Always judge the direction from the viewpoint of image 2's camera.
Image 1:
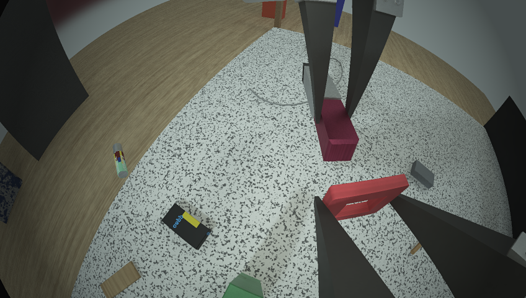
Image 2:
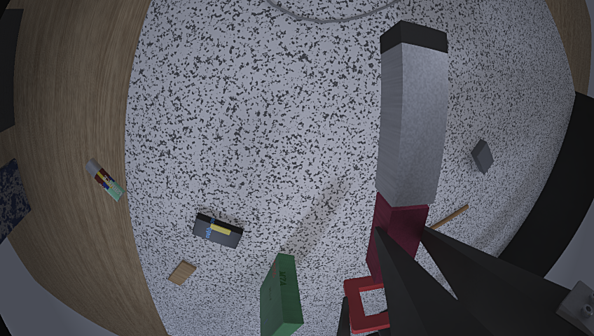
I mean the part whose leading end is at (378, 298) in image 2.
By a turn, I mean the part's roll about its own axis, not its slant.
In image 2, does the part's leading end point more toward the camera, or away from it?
toward
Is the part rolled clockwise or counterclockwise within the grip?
clockwise
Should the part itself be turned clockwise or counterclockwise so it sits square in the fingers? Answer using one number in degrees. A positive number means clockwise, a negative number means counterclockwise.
-2
